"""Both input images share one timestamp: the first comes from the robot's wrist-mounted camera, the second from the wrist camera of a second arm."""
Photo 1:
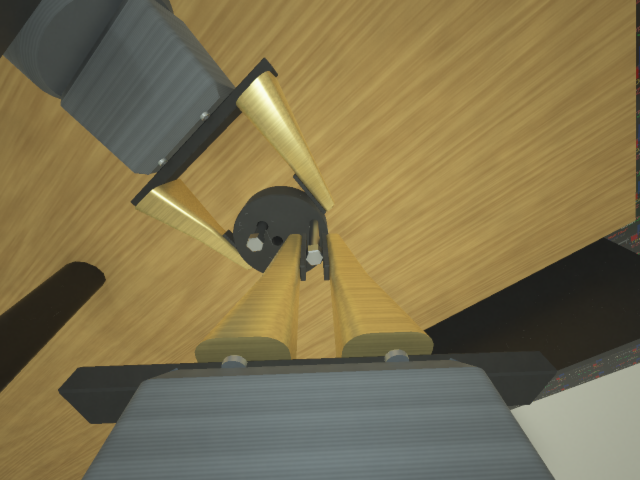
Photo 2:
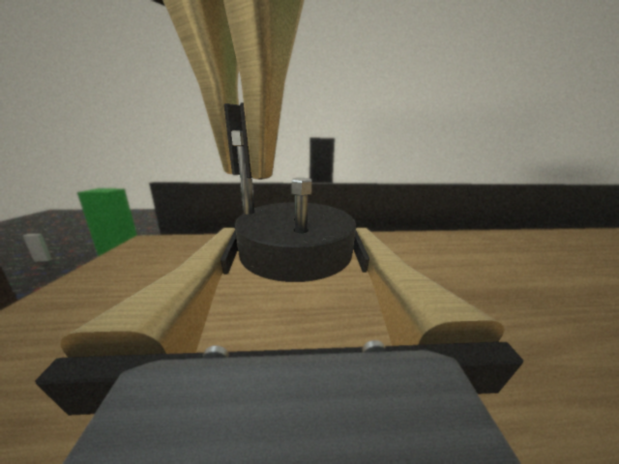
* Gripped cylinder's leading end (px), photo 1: (313, 223)
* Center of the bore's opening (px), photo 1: (277, 241)
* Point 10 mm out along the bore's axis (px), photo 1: (275, 249)
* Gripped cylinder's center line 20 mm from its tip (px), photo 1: (314, 240)
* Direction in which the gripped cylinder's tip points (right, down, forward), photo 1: [-0.04, -0.50, 0.86]
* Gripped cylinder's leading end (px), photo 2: (249, 212)
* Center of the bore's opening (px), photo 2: (300, 219)
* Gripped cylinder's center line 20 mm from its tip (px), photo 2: (245, 171)
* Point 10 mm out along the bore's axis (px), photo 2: (301, 199)
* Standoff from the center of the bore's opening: 2.1 mm
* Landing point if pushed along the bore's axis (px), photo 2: (249, 216)
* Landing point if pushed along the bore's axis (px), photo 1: (313, 221)

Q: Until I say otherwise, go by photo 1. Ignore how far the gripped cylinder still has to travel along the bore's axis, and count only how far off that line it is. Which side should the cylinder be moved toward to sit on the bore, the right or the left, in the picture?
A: left

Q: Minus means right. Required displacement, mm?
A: 20.2 mm

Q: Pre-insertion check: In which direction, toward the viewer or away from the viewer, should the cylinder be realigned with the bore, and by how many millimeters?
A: Away from the viewer, 16.2 mm

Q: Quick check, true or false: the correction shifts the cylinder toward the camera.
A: False

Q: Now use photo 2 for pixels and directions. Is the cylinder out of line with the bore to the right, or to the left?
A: left
